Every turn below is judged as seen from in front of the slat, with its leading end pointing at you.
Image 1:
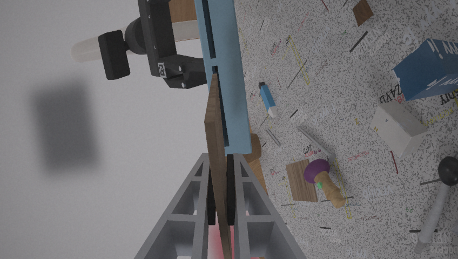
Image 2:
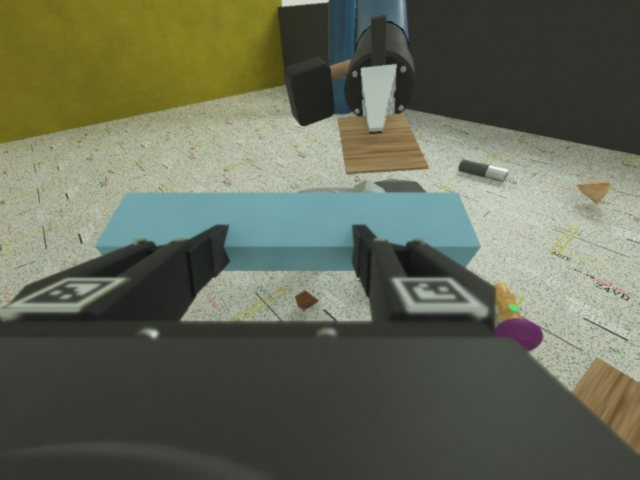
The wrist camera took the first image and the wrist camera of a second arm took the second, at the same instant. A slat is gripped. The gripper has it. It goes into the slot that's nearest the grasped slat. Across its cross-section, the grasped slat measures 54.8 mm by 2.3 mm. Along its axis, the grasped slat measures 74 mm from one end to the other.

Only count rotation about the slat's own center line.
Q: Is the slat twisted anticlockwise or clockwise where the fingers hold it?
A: clockwise

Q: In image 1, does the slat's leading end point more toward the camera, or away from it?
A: away
